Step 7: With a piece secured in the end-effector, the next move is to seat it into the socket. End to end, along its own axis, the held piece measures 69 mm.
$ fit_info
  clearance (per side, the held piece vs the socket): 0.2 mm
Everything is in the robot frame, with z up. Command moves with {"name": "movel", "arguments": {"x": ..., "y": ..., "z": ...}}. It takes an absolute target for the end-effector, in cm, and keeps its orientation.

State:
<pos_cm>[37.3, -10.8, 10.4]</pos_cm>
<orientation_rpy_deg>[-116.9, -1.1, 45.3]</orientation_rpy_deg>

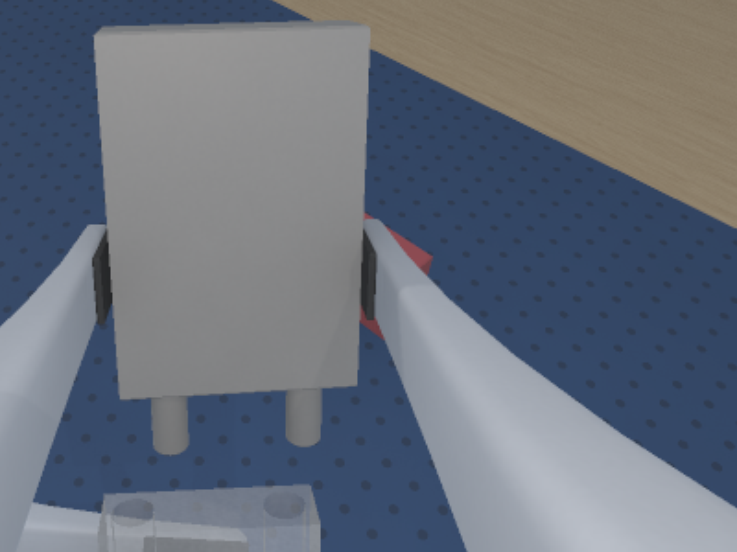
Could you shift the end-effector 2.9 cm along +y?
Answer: {"name": "movel", "arguments": {"x": 37.3, "y": -7.9, "z": 10.4}}
